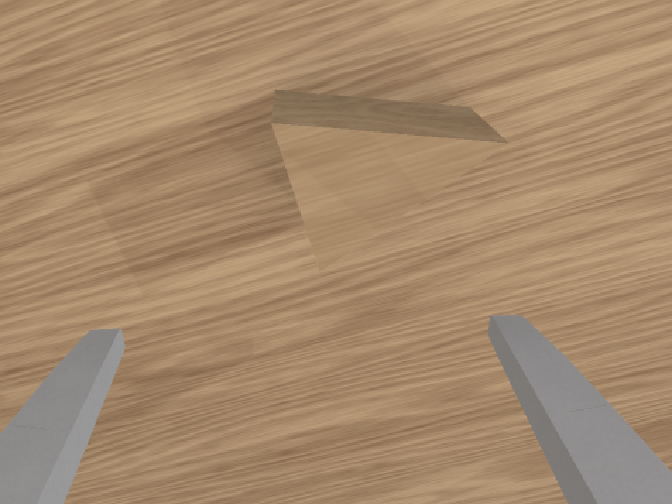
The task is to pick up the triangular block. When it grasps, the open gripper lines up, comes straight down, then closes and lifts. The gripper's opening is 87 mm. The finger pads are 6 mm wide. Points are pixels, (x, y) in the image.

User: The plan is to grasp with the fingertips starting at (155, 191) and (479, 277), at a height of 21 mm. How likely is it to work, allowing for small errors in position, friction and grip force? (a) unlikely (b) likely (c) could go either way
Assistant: c
